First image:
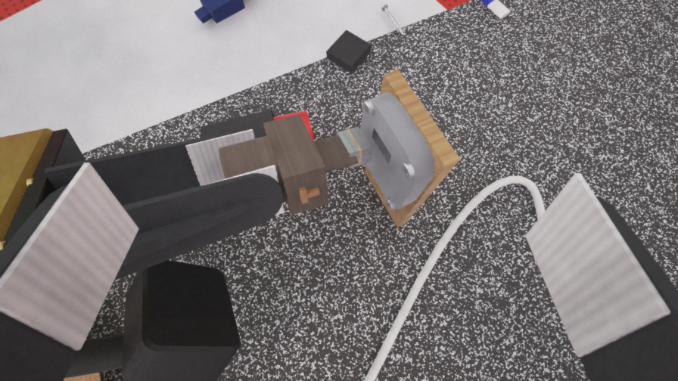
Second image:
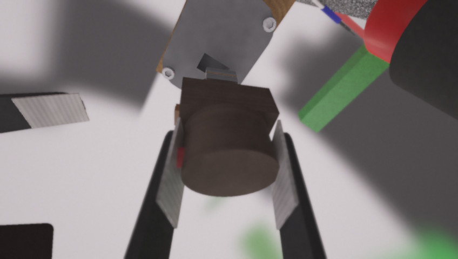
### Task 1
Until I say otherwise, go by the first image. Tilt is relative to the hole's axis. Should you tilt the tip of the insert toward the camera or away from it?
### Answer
toward
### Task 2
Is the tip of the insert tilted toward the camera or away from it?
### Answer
away
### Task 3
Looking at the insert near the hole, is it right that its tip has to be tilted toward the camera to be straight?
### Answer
Yes
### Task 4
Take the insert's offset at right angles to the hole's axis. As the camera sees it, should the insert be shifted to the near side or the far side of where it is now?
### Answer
the near side
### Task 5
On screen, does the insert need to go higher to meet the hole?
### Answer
No
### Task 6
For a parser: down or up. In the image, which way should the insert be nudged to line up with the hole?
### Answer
down
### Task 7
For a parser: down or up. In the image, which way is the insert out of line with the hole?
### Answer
up
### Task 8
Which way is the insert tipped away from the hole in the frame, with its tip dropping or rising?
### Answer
dropping
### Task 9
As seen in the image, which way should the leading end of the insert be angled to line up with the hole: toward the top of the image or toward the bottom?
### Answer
top
